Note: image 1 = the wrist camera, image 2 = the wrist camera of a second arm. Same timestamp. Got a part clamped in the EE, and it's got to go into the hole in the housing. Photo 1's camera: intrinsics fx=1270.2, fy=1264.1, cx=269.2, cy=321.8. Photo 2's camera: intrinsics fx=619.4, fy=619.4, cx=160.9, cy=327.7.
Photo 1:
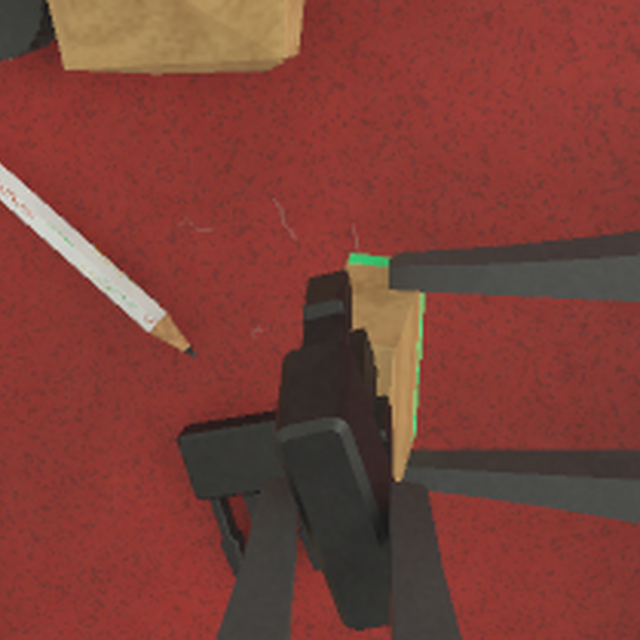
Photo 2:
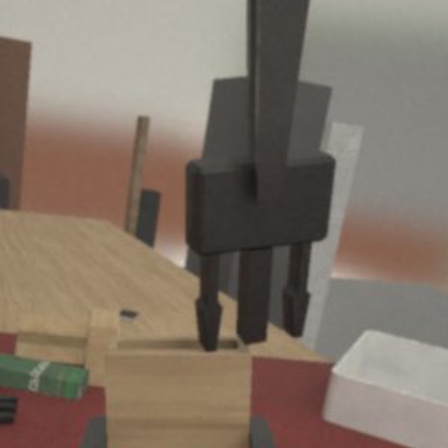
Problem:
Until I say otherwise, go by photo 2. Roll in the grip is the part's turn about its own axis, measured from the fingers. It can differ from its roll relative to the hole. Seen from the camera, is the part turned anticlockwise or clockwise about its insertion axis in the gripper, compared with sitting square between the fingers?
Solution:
Anticlockwise
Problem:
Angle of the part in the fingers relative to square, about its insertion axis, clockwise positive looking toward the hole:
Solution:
-17°
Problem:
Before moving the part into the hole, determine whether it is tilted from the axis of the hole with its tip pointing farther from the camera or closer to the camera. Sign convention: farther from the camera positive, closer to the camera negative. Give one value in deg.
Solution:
11
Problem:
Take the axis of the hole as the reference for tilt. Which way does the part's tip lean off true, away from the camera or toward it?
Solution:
Away
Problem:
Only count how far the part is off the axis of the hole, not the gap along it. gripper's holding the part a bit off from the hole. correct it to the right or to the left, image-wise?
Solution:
to the left
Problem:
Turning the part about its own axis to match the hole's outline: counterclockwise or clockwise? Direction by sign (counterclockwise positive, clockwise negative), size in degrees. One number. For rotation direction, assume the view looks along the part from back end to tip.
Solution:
-17
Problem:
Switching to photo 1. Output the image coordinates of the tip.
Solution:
(350, 345)
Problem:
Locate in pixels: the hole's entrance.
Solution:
(350, 438)
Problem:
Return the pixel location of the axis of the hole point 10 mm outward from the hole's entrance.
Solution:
(335, 478)
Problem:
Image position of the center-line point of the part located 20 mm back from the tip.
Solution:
(348, 427)
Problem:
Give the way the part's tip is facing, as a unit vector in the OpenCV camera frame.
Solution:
[0.07, -0.50, 0.86]
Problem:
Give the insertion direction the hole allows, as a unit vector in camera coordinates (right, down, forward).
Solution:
[0.26, -0.48, 0.84]
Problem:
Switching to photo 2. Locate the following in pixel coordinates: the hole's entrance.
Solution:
(177, 344)
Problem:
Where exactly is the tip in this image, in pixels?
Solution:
(250, 339)
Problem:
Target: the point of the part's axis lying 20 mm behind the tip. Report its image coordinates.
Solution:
(255, 257)
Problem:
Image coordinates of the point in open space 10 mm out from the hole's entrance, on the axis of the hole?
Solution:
(177, 302)
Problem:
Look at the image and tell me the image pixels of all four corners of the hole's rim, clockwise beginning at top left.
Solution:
(119, 339), (237, 339), (239, 349), (116, 349)
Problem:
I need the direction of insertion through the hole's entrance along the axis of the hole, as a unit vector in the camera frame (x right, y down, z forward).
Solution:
[0.01, 0.96, 0.30]
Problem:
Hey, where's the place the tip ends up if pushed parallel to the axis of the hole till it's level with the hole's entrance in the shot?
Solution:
(250, 344)
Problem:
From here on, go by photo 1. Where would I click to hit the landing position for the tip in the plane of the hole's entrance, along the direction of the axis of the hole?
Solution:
(352, 341)
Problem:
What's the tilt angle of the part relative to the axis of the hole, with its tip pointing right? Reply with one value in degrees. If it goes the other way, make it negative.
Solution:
-11
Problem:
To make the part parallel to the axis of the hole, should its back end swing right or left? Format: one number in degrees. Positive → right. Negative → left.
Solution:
-11
